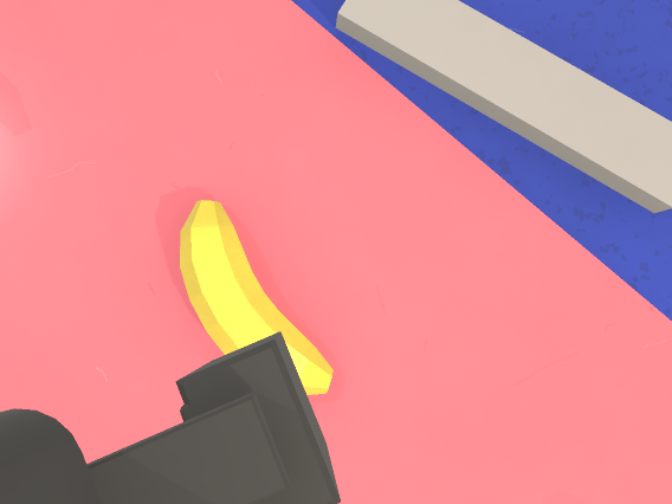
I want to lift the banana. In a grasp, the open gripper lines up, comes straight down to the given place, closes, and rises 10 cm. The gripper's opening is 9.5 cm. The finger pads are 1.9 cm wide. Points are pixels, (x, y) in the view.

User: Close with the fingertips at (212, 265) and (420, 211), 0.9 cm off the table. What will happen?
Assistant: A finger hits the banana on the way in.
